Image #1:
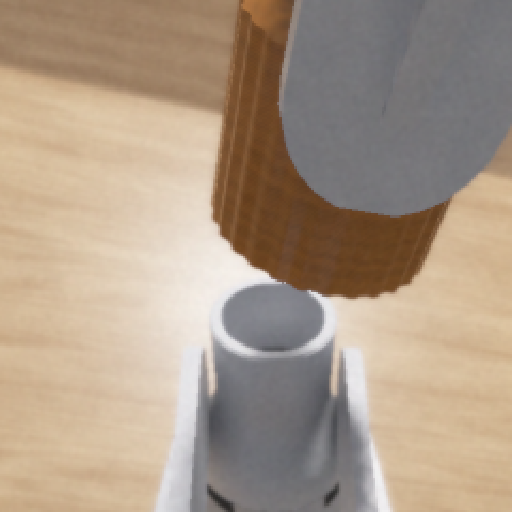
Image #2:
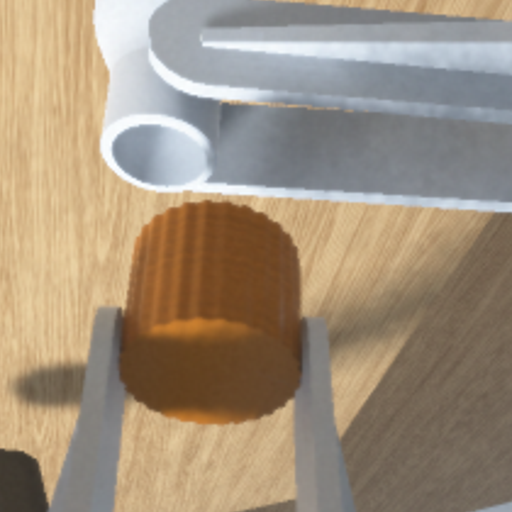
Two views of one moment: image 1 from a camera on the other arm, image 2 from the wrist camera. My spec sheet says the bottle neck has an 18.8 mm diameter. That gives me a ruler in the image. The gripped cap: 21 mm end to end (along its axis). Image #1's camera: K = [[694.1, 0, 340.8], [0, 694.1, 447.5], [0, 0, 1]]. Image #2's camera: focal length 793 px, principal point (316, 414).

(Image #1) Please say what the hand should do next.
Tilt the gripped cap's back end 11° left, pivoting on its leading end. Move the gripped cap 5.8 mm left and 10.1 mm away from the camera. Then push it straight on.

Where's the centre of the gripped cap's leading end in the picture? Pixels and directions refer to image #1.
(321, 226)

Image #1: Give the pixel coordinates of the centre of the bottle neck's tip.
(273, 315)

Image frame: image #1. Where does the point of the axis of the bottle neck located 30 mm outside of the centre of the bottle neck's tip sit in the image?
(272, 110)

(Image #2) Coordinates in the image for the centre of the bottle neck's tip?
(159, 157)

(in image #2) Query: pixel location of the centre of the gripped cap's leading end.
(217, 263)

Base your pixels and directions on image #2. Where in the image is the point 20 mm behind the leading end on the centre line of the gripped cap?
(211, 372)

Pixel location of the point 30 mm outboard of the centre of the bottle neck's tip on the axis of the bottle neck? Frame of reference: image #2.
(141, 319)

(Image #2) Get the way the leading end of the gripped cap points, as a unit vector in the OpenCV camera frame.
[-0.02, -0.84, 0.54]

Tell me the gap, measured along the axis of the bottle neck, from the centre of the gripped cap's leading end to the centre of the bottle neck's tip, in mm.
22.1 mm

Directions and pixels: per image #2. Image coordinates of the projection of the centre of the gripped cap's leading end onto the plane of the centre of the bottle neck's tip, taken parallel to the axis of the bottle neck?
(225, 144)

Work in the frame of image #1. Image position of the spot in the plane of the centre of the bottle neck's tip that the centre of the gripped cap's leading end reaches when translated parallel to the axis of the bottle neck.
(312, 365)

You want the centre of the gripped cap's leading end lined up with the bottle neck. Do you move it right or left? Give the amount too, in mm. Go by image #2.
left, 10.3 mm

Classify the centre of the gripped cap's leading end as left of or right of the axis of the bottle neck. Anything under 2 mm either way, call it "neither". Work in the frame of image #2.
right
